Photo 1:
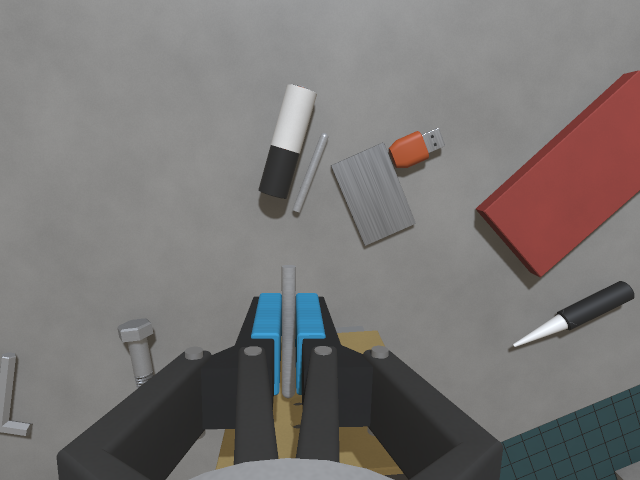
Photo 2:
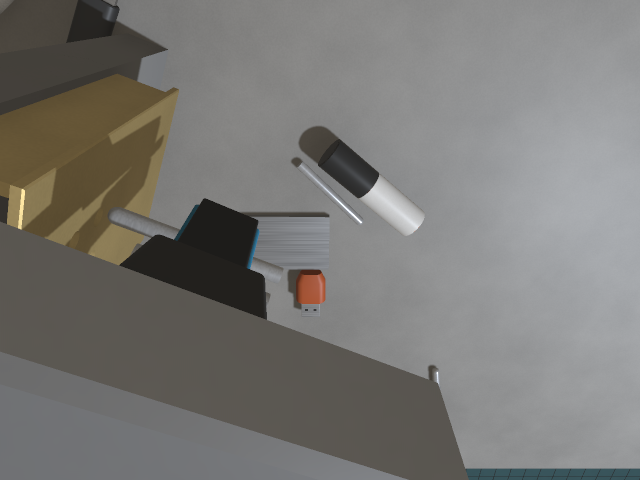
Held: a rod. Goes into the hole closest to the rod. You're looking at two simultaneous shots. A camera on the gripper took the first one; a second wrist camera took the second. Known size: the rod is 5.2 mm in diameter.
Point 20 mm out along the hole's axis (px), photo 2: (168, 239)
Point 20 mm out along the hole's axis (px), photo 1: (295, 353)
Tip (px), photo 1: (288, 397)
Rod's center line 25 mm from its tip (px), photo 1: (288, 335)
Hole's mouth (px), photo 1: (298, 401)
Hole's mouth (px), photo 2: (98, 217)
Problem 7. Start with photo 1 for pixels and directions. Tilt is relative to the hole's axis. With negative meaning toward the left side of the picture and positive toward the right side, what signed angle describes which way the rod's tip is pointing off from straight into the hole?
-3°
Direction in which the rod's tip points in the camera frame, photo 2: [-0.91, -0.36, -0.22]
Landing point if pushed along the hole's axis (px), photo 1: (288, 404)
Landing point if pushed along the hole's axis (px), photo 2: (97, 209)
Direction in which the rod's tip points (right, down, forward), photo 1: [-0.01, 0.98, 0.17]
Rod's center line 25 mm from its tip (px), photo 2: (195, 244)
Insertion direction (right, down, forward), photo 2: [-0.93, -0.32, -0.18]
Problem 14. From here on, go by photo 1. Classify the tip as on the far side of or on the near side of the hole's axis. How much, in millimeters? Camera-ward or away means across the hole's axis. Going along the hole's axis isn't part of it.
1.6 mm to the near side
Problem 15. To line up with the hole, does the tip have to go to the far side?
Yes
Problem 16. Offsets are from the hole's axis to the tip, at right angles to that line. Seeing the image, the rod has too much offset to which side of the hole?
The left
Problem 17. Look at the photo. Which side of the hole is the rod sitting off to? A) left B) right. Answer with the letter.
A
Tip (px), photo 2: (108, 212)
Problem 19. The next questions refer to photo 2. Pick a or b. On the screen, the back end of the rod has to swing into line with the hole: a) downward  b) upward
b
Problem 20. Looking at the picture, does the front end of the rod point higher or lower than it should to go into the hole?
higher
